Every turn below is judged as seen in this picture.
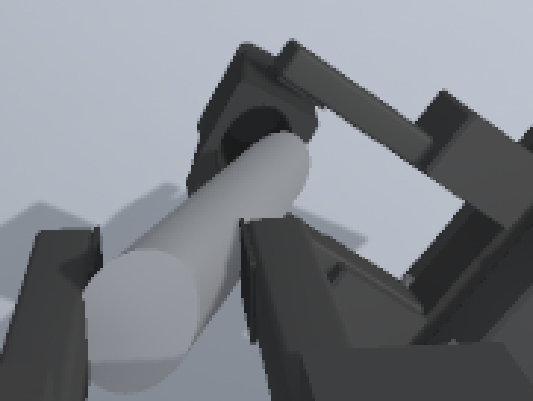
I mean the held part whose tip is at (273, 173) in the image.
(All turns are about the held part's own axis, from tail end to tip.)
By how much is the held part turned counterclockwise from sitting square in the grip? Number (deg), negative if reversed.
-33
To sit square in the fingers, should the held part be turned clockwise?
No
